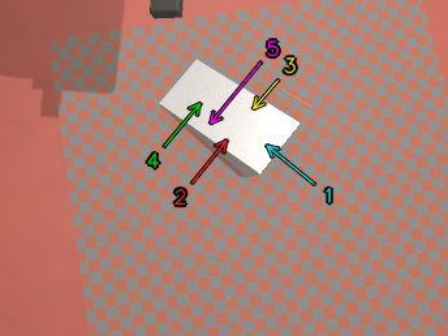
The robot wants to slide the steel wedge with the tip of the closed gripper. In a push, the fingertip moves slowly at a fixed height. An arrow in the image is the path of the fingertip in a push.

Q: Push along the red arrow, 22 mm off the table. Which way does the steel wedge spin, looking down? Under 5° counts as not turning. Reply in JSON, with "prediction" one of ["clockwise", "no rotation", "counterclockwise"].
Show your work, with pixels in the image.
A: The push goes from [192, 182] to [226, 140].
In the image, it goes mostly up.
The center of mass is at [237, 125].
The push's line passes through the center of mass.
Pushing up, through the center of mass, slides it with almost no turn.
Answer: {"prediction": "no rotation"}
